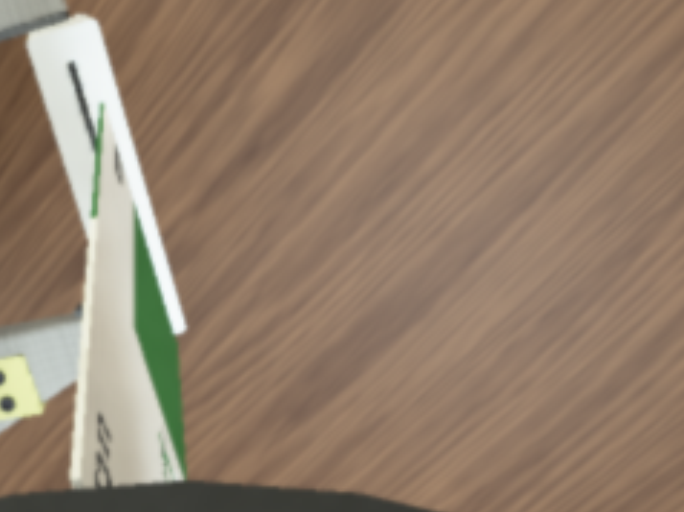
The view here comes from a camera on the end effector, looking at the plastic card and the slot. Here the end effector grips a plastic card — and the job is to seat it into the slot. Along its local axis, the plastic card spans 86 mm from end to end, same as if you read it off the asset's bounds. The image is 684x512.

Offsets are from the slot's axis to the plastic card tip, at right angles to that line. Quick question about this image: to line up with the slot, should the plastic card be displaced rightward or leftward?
It should be displaced leftward.

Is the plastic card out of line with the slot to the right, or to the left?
right

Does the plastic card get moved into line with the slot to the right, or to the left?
left

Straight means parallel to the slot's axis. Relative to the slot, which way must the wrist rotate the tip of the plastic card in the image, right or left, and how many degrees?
Left, 5 degrees

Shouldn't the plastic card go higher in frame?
Yes

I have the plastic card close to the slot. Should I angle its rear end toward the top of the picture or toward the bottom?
Top
